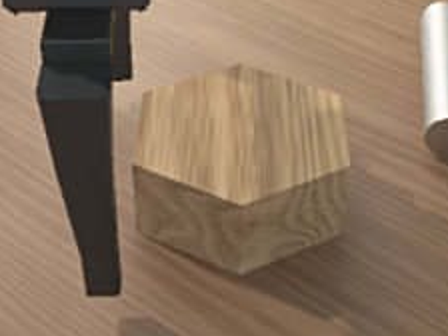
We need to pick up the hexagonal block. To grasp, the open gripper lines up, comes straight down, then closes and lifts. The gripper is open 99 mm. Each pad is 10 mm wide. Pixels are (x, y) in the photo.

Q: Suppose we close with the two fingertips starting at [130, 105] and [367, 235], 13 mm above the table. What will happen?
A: It's held firmly, and lifts cleanly.
